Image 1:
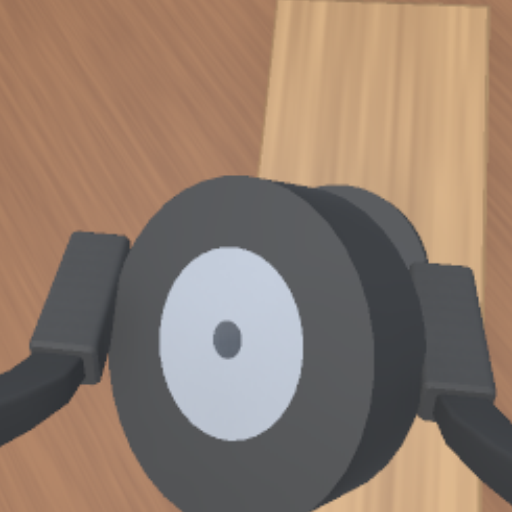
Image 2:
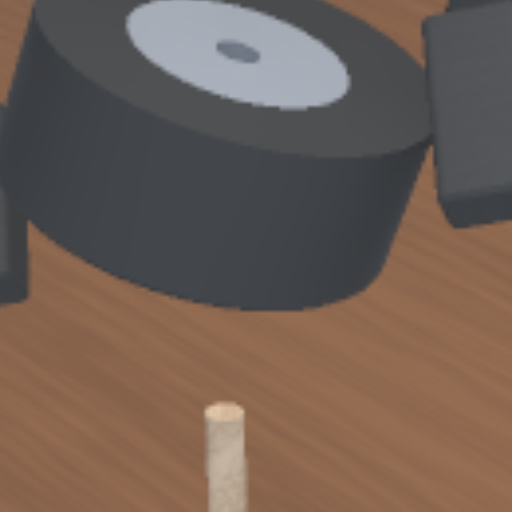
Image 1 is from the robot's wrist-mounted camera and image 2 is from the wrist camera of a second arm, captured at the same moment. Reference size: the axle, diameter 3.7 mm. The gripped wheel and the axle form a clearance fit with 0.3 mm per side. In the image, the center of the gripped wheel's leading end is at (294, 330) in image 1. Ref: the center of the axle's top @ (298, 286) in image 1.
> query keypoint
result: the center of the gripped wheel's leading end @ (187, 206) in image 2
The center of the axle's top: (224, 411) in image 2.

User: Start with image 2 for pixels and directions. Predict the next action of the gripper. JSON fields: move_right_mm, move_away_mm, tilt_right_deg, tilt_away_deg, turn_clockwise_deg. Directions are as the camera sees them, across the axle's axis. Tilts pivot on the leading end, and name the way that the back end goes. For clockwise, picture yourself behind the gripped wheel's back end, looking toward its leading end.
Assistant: {"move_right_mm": 2.9, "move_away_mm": -4.8, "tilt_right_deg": -18, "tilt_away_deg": 3, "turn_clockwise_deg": 0}
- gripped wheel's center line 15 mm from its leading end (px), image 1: (233, 338)
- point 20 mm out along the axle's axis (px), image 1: (271, 294)
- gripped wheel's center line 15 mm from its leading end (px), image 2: (233, 65)
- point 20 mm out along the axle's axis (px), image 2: (219, 223)
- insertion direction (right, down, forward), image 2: [0.11, 0.85, 0.52]
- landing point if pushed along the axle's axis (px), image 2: (193, 389)
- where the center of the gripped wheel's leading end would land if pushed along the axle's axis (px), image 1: (318, 317)
